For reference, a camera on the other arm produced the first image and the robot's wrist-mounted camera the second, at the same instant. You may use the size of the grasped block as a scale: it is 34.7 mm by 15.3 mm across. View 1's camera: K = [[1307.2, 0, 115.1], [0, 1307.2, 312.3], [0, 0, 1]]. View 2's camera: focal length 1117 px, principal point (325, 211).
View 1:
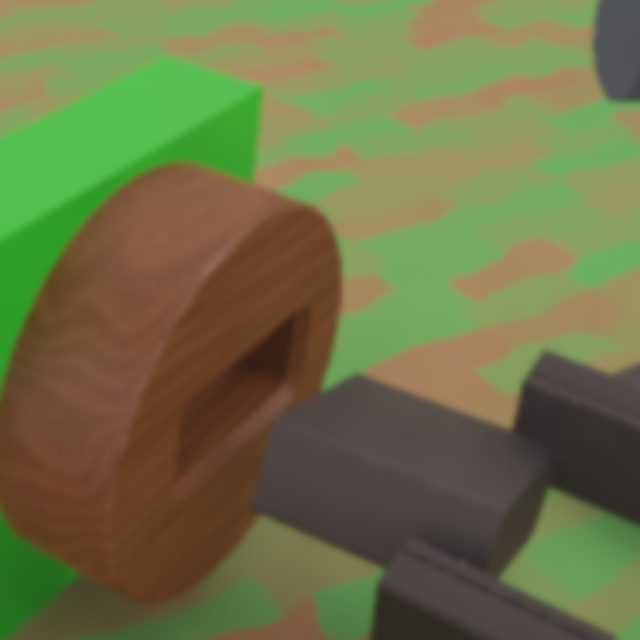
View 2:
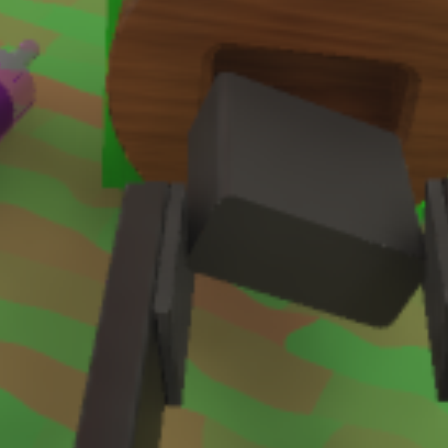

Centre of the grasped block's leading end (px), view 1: (307, 438)
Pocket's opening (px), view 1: (245, 399)
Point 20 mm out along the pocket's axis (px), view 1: (358, 450)
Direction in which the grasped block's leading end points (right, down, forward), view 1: [-0.84, -0.32, 0.44]
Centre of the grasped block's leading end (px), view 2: (295, 138)
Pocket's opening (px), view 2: (308, 100)
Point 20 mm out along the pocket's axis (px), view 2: (309, 165)
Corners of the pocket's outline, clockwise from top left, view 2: (214, 51), (412, 73), (395, 146), (206, 126)
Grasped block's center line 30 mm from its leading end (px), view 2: (308, 251)
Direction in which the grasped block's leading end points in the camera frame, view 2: [-0.09, -0.62, 0.78]
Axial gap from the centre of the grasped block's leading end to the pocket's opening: 12.6 mm
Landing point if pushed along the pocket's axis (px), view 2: (295, 99)
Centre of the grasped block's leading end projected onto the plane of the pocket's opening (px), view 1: (238, 406)

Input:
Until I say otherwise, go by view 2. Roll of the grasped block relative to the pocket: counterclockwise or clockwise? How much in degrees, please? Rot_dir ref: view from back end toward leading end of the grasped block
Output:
Clockwise, 18.3 degrees

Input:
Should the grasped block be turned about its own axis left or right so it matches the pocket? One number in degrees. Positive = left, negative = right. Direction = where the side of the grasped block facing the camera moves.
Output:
+18.3

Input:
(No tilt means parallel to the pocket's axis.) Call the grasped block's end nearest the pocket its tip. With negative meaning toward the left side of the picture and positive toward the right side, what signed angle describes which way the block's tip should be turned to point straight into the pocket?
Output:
+3.6°

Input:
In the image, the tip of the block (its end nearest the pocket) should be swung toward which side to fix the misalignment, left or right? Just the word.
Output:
right

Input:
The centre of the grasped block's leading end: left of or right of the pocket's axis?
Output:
Left

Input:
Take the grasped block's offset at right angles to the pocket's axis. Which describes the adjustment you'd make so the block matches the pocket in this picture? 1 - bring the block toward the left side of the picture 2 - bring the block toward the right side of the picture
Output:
2

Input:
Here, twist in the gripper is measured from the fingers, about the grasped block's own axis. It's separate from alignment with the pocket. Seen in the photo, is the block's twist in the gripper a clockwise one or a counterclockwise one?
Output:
It's a clockwise twist.

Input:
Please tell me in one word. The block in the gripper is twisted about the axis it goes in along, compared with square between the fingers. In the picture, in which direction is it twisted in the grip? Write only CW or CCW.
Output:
CW

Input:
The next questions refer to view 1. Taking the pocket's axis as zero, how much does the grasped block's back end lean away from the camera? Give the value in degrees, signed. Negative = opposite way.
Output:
+2.6

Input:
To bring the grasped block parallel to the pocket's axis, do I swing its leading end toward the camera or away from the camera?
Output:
Away
